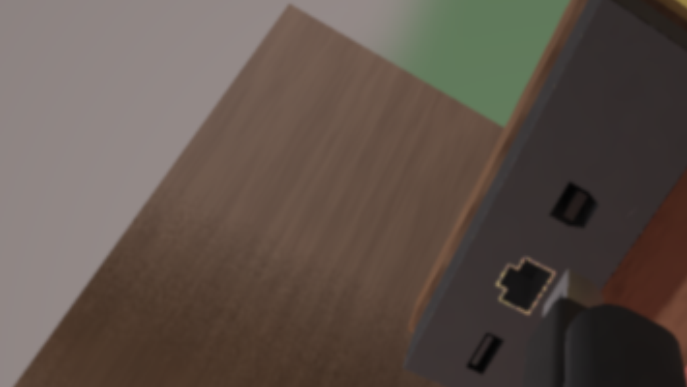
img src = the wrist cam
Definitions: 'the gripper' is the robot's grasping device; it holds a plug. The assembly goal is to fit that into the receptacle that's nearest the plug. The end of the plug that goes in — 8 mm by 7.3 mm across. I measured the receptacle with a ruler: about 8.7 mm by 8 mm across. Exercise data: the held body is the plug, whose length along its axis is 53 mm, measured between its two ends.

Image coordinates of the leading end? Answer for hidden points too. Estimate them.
[575, 297]
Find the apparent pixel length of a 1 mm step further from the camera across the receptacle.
4.5
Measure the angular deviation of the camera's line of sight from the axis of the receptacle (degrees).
25°
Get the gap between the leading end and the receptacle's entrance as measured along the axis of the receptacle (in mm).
41.3 mm
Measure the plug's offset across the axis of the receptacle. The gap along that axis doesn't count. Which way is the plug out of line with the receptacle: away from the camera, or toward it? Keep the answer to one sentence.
It is out of line toward the camera.
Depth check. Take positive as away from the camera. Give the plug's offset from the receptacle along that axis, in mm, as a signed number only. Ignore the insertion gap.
-3.5
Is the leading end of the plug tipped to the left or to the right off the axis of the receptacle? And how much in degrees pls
Left, 1°
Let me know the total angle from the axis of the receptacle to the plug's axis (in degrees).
1°
